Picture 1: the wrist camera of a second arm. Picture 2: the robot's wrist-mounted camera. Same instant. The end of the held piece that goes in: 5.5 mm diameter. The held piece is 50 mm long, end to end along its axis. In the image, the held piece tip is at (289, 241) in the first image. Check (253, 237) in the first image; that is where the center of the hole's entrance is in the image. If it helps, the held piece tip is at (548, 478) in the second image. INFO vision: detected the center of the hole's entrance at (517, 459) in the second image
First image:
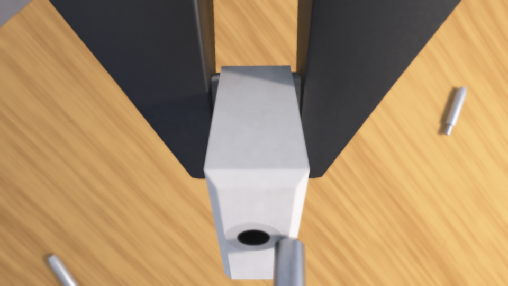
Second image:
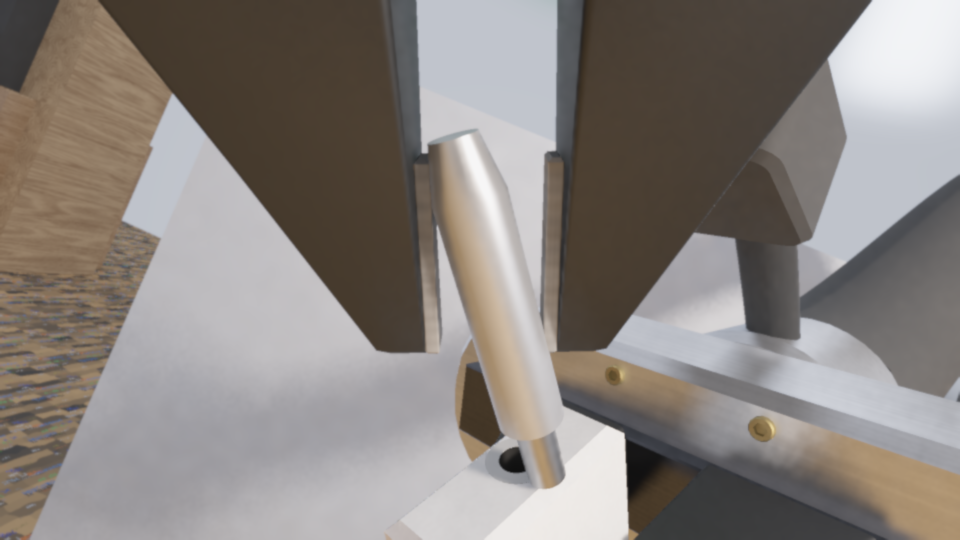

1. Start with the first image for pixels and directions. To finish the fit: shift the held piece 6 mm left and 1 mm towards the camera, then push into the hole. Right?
Not yet. Tilt the held piece's rear end 5.5° right and 4.7° towards the camera, pivoting on its tip. Then make that move, and slide it straight in.
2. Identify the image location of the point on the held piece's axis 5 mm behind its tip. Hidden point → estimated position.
(289, 270)
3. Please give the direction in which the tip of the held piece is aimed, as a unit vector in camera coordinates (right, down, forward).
[0.09, -0.75, 0.65]
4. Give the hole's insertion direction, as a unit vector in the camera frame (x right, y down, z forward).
[0.00, -0.69, 0.72]
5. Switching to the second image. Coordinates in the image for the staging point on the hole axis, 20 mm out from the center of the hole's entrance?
(502, 346)
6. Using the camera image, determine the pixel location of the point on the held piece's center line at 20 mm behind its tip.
(515, 362)
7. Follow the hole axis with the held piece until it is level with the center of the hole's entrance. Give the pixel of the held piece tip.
(548, 481)
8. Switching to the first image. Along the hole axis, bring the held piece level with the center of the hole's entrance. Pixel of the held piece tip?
(289, 239)
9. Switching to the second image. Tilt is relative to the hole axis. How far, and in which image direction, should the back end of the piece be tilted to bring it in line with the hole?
7.2° to the right
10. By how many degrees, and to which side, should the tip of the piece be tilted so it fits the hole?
7.2° to the left
